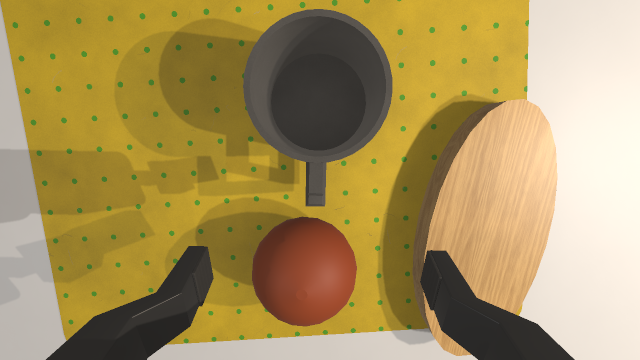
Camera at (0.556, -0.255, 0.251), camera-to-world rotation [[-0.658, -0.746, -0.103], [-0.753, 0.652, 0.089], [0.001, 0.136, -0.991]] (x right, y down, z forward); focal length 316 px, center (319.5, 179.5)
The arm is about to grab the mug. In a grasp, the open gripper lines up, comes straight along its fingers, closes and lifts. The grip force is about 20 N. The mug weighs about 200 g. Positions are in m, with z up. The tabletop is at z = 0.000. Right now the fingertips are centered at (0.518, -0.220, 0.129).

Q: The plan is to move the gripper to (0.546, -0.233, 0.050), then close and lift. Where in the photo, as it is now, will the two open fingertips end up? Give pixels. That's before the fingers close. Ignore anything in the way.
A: (237, 170) and (372, 172)

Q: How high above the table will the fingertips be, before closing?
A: 0.050 m

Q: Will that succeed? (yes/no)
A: yes

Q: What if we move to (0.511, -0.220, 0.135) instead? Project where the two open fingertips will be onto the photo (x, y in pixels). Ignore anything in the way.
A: (219, 283) and (440, 286)

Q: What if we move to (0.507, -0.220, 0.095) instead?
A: (248, 252) and (415, 255)
